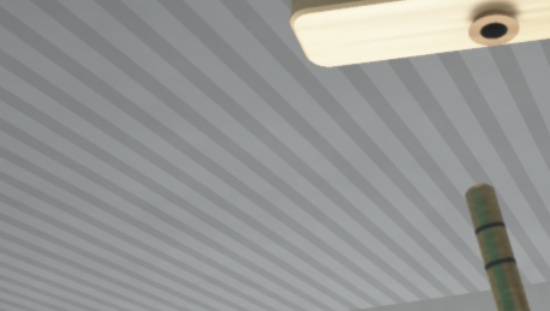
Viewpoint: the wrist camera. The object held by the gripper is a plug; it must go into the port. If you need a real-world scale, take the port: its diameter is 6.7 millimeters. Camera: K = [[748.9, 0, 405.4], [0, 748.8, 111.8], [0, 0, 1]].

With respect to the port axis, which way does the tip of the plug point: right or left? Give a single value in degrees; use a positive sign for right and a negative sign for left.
-10
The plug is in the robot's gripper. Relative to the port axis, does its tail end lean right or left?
right
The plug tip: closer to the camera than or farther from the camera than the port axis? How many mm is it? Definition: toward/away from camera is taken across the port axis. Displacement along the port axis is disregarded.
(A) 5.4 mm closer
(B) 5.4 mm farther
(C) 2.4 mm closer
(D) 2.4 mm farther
C
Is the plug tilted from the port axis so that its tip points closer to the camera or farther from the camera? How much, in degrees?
closer, 4 deg
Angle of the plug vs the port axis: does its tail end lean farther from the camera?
yes
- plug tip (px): [478, 187]
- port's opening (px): [493, 30]
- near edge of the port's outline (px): [493, 22]
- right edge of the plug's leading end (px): [488, 185]
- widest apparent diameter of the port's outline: 28 px
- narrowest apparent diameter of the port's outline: 17 px
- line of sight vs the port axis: 54 deg
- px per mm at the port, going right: 4.2
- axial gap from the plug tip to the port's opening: 41.5 mm
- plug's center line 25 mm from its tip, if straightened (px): [489, 306]
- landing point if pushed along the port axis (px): [462, 28]
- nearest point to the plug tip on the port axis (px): [513, 189]
